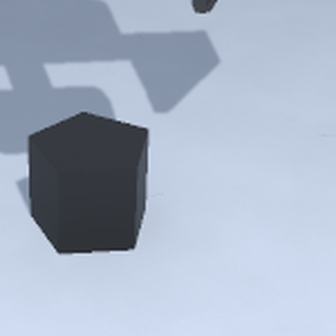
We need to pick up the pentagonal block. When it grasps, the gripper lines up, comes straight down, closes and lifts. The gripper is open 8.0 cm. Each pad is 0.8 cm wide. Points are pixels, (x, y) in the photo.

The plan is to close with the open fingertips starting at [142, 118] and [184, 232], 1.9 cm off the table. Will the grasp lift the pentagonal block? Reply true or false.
false
